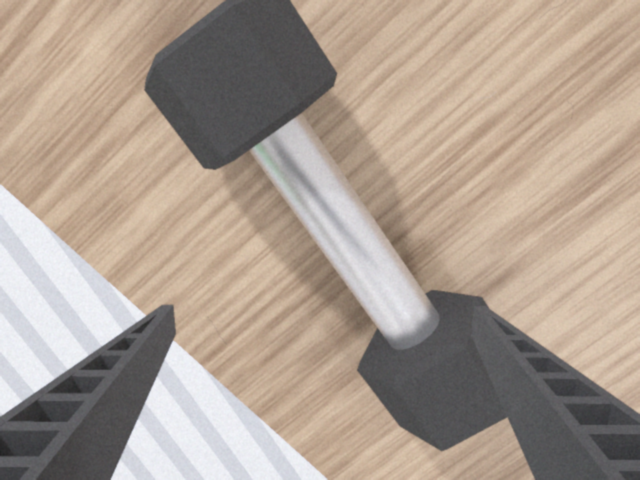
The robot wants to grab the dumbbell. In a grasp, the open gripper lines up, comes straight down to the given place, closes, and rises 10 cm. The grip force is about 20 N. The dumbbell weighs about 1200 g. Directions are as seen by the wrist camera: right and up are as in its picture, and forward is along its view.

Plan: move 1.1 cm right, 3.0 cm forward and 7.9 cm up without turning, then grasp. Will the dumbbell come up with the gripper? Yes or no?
No

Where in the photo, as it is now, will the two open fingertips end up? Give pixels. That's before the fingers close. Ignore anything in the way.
[229, 86] and [480, 87]

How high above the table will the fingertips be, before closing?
2.9 cm

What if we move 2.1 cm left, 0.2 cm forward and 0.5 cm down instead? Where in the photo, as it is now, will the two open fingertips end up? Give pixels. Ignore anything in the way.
[106, 335] and [400, 336]

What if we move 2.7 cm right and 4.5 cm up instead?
[264, 172] and [562, 173]

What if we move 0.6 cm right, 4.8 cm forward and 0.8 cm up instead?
[222, 281] and [453, 282]
